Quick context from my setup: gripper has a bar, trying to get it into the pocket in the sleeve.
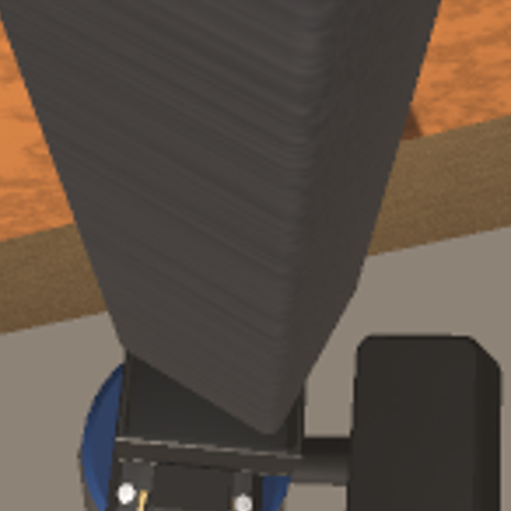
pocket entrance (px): (217, 354)
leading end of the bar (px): (239, 310)
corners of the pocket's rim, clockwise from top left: (143, 265), (304, 280), (296, 449), (123, 432)
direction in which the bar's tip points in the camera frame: [0.02, 0.49, 0.87]
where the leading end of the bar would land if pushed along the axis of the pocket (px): (230, 346)
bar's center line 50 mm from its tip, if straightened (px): (265, 200)

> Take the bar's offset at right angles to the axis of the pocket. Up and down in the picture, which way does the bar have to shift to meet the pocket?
Down

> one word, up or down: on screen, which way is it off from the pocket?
up

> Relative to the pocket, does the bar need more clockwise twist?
No.

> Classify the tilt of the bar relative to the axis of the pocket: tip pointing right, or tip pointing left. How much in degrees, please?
right, 4°
